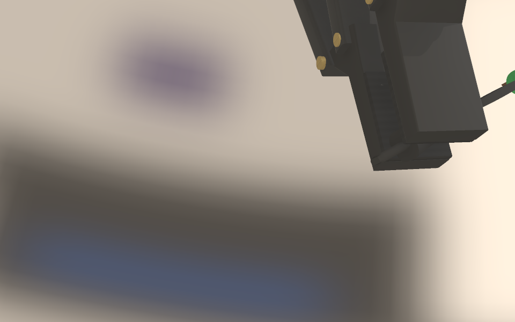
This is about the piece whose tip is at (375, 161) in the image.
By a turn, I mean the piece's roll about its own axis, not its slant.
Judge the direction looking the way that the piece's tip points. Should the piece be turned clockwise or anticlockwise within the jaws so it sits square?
Clockwise

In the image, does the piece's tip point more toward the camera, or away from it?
Toward

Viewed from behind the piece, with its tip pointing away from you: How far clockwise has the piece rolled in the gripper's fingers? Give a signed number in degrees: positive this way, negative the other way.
-10
